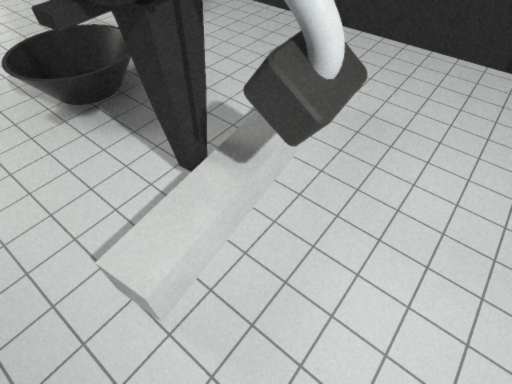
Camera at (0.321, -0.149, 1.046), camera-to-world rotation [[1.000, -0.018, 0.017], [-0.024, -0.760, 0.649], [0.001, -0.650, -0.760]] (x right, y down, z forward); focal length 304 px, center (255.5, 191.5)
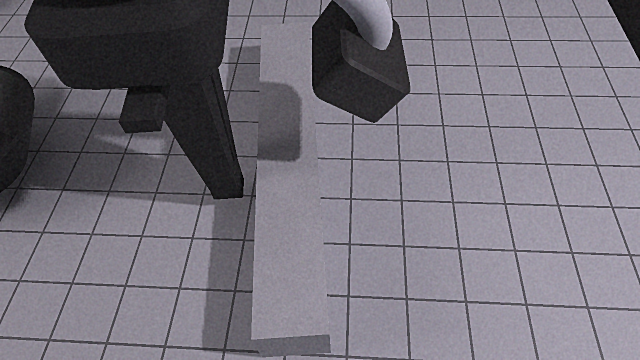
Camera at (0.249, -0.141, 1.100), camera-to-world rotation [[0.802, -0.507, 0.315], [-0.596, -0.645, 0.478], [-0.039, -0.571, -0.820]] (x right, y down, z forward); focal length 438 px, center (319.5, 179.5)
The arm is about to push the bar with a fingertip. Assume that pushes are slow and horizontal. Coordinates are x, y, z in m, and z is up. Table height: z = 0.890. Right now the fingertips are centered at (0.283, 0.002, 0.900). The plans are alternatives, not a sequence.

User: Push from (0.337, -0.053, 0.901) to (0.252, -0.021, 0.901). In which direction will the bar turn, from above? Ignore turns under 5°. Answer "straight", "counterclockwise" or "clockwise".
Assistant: clockwise

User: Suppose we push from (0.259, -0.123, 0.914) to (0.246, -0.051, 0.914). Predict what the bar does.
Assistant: It slides, and turns clockwise by about 15° (seen from above).

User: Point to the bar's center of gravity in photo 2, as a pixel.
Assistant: (289, 158)

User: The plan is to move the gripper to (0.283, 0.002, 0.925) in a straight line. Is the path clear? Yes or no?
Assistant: Yes

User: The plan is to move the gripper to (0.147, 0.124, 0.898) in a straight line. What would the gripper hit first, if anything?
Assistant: The bowl

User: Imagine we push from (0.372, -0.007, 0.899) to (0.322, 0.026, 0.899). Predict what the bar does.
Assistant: It slides, and turns counterclockwise by about 20° (seen from above).

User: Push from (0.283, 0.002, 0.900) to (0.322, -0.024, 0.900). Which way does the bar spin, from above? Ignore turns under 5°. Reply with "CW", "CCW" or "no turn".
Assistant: CCW

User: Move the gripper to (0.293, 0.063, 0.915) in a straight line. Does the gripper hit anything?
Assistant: No

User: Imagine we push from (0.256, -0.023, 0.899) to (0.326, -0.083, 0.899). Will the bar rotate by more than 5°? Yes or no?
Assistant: Yes

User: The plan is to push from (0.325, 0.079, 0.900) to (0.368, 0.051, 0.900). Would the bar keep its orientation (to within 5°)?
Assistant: No.
